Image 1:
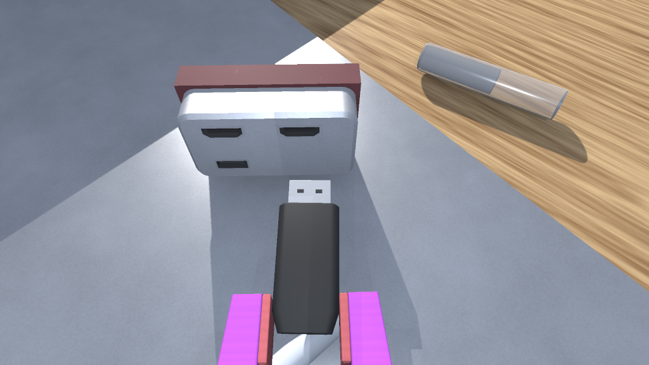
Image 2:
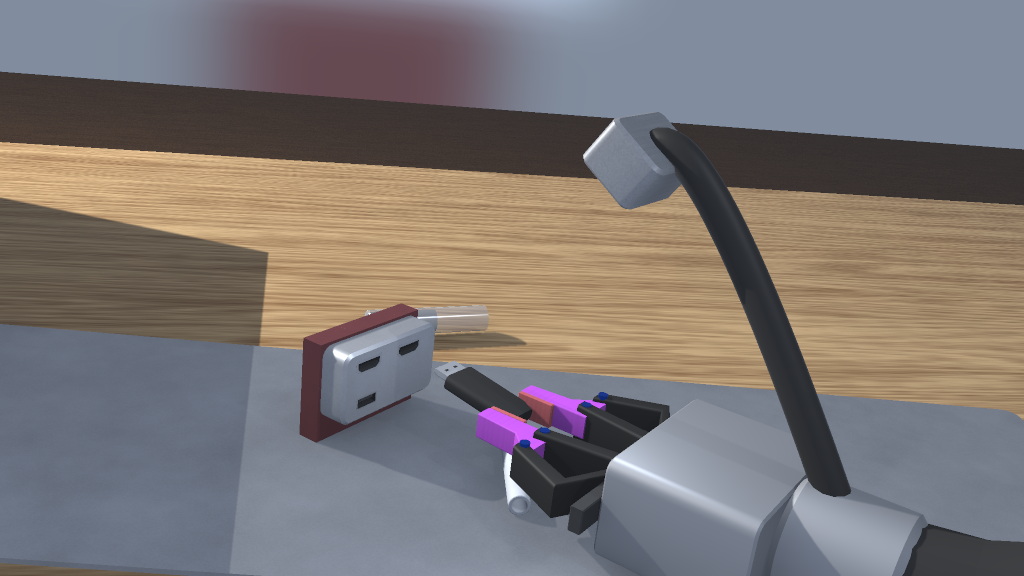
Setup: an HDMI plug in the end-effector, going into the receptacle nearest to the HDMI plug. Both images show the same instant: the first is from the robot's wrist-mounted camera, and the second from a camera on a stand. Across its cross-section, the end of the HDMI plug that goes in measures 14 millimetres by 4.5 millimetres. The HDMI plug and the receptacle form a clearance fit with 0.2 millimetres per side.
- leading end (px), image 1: (310, 182)
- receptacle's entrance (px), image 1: (299, 131)
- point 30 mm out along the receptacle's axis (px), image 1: (297, 201)
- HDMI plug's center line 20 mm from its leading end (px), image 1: (308, 238)
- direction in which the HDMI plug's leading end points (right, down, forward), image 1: [0.02, -0.90, 0.43]
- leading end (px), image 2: (443, 368)
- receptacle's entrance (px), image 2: (408, 348)
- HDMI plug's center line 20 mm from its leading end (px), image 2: (474, 388)
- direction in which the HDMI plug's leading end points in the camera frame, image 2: [-0.76, -0.44, 0.47]
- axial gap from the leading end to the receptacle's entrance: 19.3 mm
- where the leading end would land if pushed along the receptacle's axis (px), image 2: (413, 355)
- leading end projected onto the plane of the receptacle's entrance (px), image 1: (310, 140)
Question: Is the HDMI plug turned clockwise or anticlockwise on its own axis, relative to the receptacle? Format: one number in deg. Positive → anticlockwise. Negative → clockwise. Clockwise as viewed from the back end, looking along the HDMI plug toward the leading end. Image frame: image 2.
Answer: 0
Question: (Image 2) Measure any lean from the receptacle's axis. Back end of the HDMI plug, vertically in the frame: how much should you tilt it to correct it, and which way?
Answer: 9°, up
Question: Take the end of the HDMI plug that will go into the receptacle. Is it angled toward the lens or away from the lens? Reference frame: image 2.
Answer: Toward the lens
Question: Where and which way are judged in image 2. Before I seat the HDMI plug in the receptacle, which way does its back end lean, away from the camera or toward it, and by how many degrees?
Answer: Away from the camera, by 3 degrees.
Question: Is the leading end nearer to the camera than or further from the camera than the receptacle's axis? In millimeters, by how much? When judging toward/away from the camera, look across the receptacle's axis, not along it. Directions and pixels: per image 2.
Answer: 5.7 mm further
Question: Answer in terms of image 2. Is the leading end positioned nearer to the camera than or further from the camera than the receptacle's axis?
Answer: further
